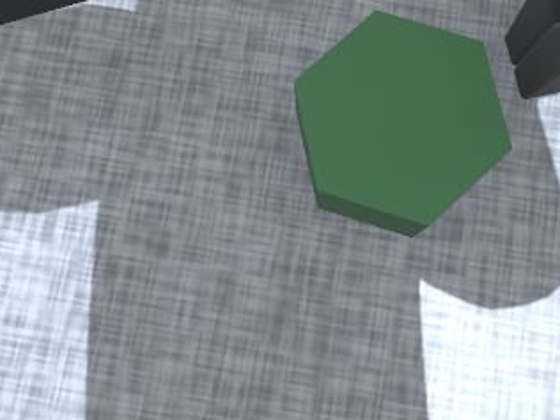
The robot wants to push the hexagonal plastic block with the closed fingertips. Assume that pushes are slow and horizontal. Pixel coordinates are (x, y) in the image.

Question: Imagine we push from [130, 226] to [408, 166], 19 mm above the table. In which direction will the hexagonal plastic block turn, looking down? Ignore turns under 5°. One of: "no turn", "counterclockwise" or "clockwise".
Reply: counterclockwise

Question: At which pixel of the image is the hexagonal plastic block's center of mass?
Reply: [394, 129]
